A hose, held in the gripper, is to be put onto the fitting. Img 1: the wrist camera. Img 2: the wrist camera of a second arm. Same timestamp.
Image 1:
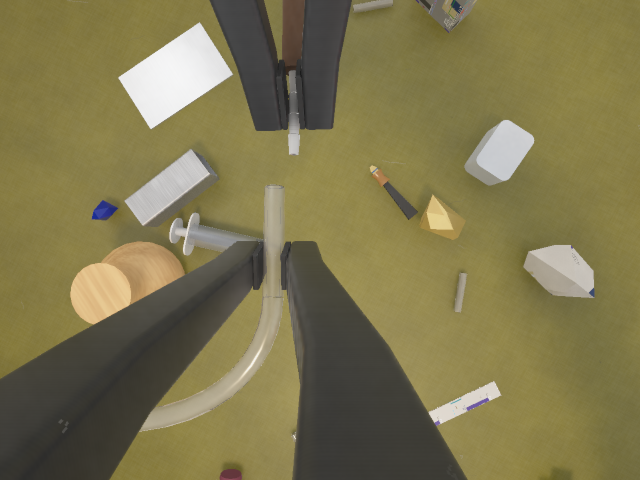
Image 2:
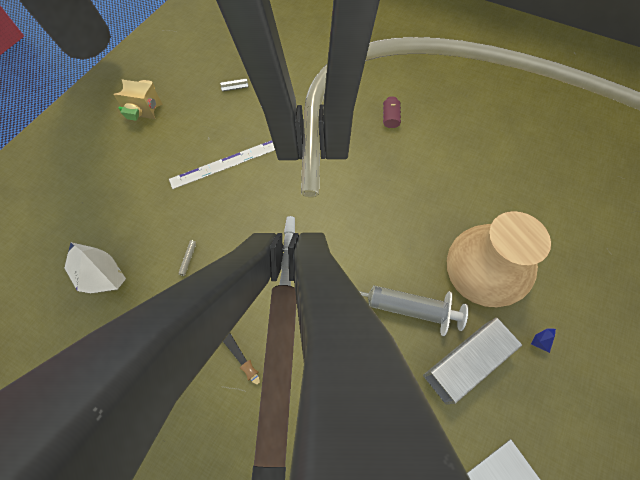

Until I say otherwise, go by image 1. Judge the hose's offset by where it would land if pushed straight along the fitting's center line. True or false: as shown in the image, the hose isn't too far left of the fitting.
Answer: False
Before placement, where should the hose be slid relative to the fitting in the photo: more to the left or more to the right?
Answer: It should be slid more to the right.
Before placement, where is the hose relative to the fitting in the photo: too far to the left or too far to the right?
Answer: It's too far to the left.
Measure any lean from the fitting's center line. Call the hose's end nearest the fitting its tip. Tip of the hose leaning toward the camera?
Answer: No
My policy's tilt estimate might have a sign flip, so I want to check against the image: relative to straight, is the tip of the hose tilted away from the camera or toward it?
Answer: The tip is tilted away from the camera.
